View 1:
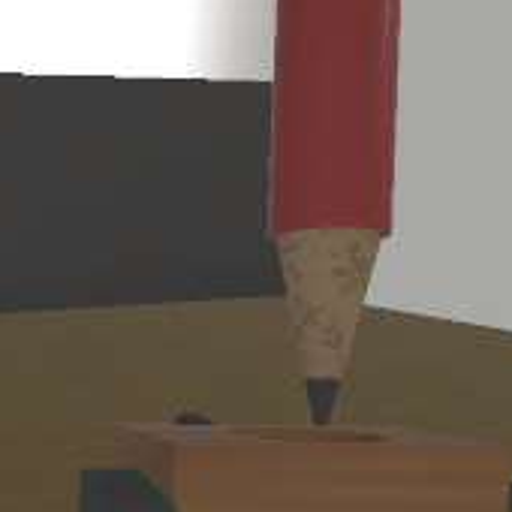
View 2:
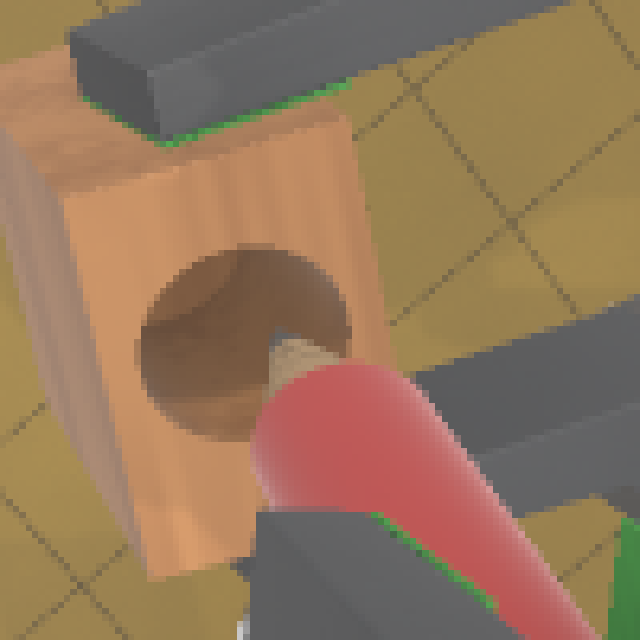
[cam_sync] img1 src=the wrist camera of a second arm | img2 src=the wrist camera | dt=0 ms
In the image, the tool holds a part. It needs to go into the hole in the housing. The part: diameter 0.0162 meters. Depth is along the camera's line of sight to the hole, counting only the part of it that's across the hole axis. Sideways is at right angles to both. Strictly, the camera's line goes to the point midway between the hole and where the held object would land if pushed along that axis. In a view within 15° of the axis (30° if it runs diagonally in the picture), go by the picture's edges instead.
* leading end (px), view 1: x=320, y=426
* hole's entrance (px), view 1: x=306, y=434
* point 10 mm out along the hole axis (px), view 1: x=309, y=367
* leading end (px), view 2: x=279, y=336
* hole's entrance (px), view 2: x=243, y=345
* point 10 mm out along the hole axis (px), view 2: x=275, y=382
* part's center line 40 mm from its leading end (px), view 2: x=379, y=504
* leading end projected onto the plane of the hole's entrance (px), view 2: x=274, y=331
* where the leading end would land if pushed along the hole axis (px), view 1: x=320, y=437
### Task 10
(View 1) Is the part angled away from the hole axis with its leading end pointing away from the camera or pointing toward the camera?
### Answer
toward
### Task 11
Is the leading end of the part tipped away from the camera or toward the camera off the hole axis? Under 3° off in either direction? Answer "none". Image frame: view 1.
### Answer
toward
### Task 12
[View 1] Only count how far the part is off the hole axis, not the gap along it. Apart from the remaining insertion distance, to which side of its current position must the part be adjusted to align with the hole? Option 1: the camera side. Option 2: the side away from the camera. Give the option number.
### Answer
2
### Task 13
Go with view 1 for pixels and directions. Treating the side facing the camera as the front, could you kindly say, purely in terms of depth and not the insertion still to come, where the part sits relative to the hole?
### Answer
In front of it
